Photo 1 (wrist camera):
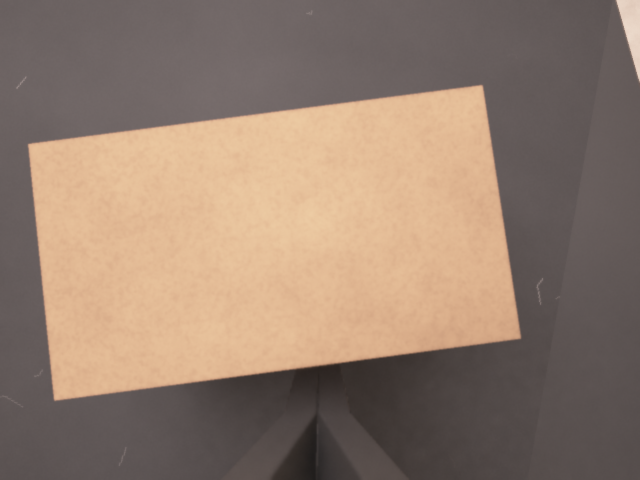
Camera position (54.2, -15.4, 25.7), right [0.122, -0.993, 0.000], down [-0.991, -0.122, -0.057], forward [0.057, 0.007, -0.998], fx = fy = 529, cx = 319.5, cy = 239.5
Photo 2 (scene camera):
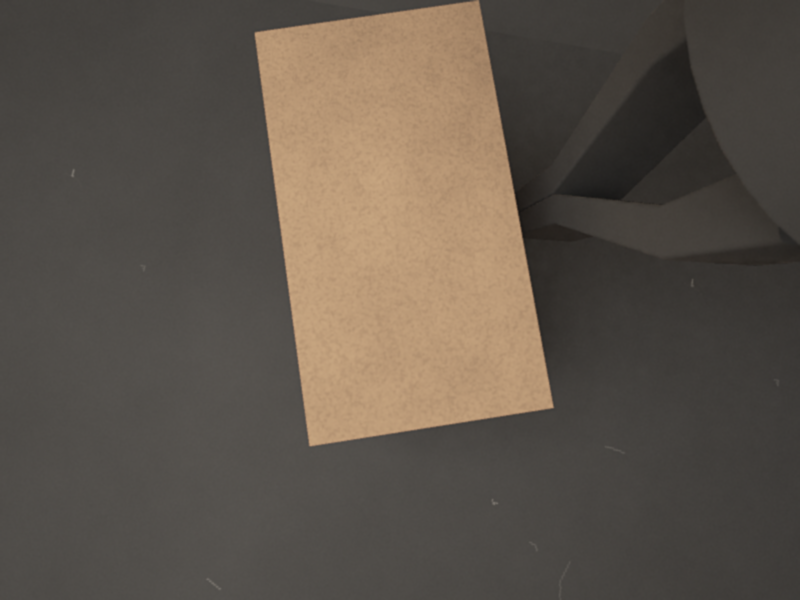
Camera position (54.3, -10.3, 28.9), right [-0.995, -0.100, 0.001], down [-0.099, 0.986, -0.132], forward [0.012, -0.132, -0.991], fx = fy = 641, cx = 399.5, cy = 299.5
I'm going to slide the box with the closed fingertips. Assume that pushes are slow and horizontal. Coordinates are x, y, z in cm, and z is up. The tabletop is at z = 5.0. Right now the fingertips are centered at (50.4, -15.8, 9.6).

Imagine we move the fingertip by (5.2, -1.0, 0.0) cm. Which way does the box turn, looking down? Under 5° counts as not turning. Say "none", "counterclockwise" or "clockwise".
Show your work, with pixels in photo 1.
The push goes from (318, 397) to (373, 228).
In photo 1, it goes mostly up.
The center of mass is at (285, 248).
The push's line passes right of the center of mass.
Pushing up, right of the center of mass, turns it counterclockwise.
Answer: counterclockwise

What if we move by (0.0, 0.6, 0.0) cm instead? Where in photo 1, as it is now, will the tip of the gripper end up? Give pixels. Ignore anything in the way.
(298, 395)

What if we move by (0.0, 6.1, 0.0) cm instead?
(115, 372)

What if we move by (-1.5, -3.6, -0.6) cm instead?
(427, 456)

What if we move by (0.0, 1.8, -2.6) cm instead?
(268, 373)

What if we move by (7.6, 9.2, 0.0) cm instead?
(53, 112)
